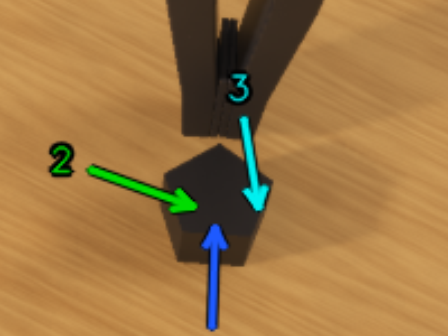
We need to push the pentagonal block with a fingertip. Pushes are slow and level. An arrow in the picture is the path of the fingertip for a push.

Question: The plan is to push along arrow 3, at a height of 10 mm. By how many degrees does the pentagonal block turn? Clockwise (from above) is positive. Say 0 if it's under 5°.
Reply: 25
